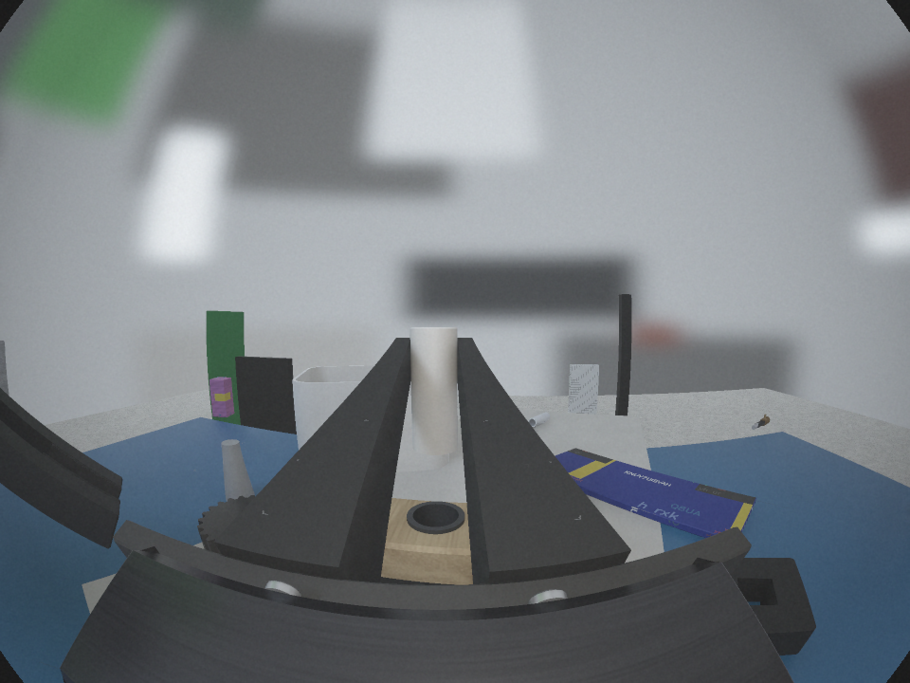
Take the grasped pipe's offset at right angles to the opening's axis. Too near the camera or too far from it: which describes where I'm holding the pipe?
Too far from it.
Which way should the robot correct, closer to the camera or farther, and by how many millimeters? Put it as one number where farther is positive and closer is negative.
-6.2 mm
